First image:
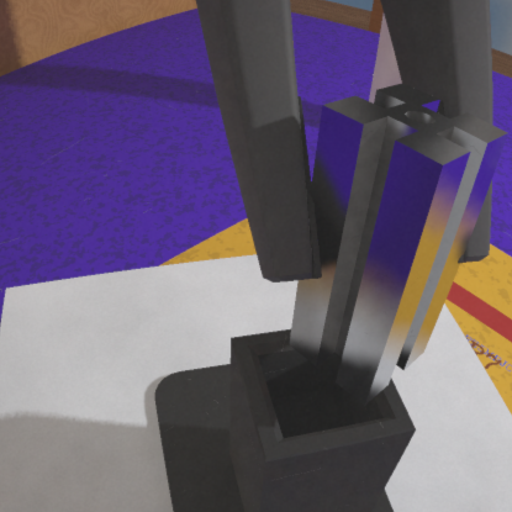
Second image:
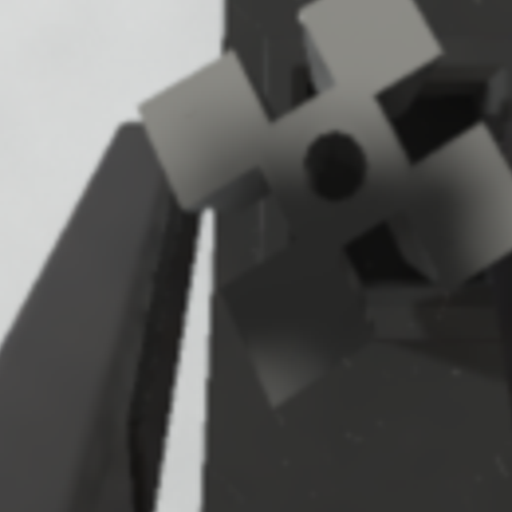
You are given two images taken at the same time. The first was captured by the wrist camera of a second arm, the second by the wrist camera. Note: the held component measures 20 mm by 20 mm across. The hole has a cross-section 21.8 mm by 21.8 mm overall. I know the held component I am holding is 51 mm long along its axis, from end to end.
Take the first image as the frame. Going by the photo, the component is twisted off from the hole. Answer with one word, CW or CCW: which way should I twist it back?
CW
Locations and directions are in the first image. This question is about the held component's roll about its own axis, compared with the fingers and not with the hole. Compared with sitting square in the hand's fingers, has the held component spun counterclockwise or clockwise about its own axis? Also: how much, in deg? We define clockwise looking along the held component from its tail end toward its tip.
30° counterclockwise
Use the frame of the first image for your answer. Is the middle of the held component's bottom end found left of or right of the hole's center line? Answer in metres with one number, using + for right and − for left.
0.006
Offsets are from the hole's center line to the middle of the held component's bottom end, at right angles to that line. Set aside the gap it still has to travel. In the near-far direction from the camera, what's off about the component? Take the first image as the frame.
It's too far from the camera.
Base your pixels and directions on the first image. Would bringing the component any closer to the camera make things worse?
No
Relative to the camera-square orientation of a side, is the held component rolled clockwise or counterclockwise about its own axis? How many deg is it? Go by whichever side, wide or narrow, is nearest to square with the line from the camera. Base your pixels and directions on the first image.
28° clockwise
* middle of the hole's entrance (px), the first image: (320, 381)
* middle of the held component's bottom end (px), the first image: (358, 348)
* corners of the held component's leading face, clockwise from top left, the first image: (289, 344), (352, 300), (423, 352), (364, 405)
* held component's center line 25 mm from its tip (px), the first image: (384, 253)
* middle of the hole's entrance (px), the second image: (400, 180)
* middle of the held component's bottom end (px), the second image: (337, 183)
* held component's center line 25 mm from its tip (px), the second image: (336, 176)
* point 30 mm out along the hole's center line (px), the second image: (416, 172)
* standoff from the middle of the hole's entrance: 0.009 m
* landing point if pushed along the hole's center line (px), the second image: (338, 184)
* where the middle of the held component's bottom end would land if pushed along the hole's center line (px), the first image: (350, 374)
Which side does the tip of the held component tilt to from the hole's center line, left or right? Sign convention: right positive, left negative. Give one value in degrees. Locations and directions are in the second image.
0
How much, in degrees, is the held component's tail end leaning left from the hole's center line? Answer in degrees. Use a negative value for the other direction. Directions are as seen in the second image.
0
